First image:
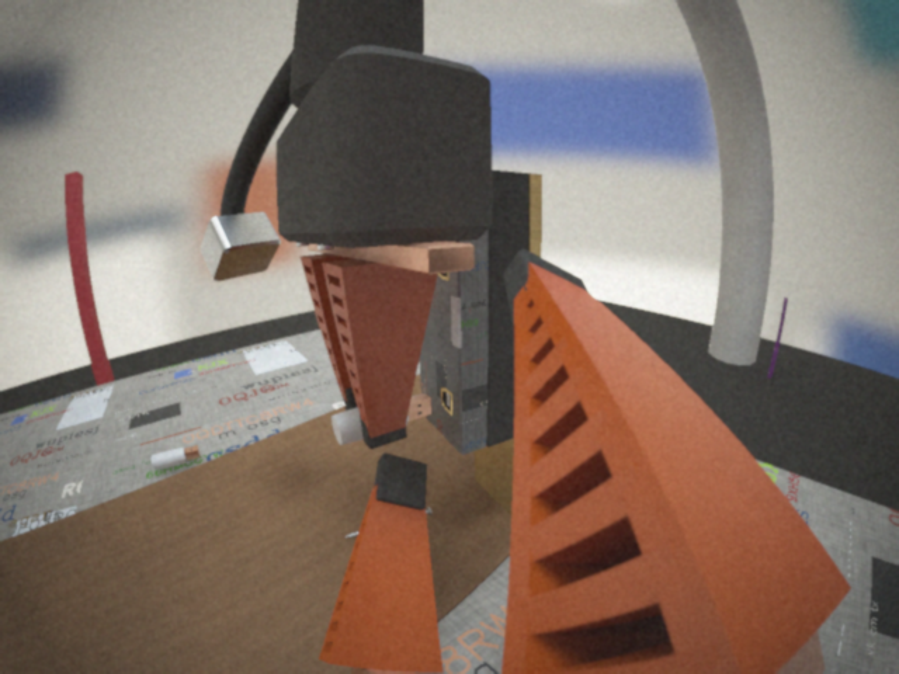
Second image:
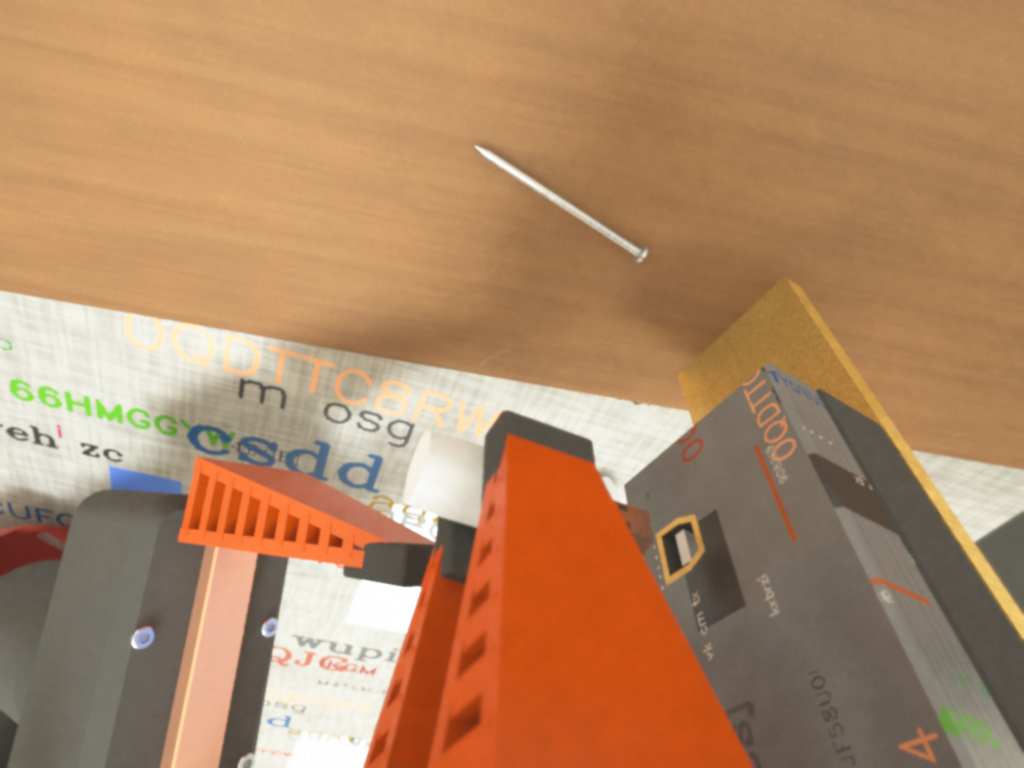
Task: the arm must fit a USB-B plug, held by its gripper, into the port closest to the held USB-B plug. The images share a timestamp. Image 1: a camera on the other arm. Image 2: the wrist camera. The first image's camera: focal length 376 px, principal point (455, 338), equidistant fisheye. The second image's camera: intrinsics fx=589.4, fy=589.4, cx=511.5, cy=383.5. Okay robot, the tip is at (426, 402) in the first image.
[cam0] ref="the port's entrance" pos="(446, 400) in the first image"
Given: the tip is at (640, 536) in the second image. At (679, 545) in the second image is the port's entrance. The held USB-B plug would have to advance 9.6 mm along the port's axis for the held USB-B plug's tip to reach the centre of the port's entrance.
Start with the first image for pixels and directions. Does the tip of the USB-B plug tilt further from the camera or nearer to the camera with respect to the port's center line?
further
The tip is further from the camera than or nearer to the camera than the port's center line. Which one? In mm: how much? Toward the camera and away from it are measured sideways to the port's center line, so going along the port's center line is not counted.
0.8 mm nearer
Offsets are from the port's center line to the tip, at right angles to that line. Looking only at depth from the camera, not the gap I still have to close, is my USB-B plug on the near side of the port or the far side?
It's on the near side.
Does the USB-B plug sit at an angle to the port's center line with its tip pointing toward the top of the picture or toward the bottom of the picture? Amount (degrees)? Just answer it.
3° up
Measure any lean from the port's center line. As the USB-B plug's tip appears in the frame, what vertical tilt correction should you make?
Tip tilted down
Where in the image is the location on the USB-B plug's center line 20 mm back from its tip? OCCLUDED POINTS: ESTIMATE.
(385, 415)
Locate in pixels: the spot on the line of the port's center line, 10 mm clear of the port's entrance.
(426, 405)
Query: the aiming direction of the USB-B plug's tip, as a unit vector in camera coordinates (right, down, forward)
[0.82, -0.20, 0.54]
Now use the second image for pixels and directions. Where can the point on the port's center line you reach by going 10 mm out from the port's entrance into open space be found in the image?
(637, 528)
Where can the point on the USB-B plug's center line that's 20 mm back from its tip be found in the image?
(538, 504)
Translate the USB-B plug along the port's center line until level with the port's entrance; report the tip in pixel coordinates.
(681, 553)
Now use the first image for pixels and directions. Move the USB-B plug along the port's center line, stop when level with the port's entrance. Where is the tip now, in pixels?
(446, 397)
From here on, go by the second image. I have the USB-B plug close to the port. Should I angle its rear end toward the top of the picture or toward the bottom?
Top
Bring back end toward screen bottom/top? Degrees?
Toward screen top, 4°
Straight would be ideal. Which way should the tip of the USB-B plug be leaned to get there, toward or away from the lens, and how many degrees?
Away from the lens, 4°
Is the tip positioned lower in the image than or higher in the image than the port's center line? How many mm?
1.1 mm lower
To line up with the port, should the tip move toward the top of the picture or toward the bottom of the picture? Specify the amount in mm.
1.1 mm up
